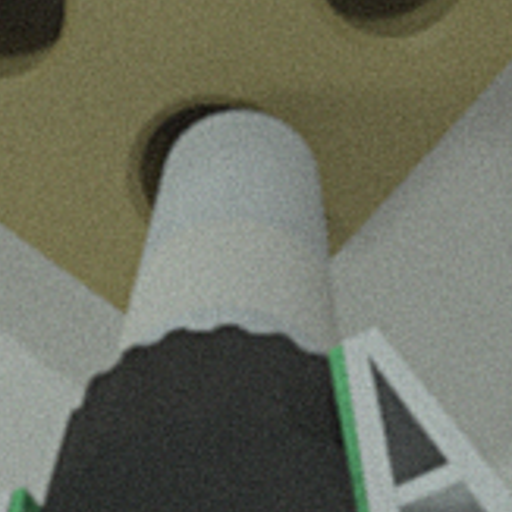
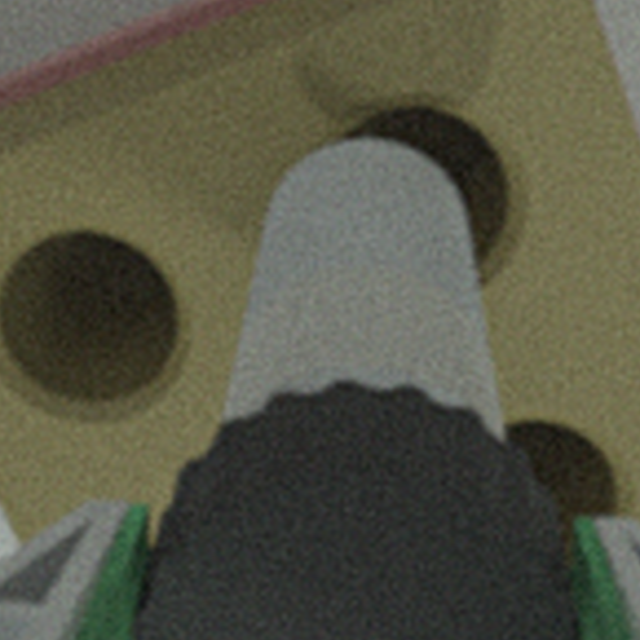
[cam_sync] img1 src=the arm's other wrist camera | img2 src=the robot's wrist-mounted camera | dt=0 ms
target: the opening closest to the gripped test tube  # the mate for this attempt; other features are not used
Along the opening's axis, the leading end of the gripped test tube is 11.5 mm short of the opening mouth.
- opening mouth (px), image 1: (212, 177)
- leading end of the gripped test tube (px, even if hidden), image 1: (241, 183)
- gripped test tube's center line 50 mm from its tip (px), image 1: (231, 340)
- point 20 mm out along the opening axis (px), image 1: (207, 223)
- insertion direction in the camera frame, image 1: [0.06, -0.38, 0.92]
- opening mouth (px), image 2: (413, 203)
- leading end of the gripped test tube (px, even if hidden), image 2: (366, 235)
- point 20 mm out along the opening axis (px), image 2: (417, 257)
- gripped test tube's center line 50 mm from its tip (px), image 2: (362, 420)
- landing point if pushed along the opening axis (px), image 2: (367, 205)
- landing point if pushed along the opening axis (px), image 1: (242, 159)
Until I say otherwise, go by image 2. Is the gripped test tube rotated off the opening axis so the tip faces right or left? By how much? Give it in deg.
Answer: left, 0.3°
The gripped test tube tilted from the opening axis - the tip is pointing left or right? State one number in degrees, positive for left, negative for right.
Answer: 0.3
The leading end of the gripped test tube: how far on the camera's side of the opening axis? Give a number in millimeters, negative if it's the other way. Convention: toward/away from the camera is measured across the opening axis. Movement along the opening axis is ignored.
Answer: -0.2
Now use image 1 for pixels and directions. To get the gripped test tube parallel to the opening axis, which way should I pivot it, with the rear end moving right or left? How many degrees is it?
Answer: right, 0.3°
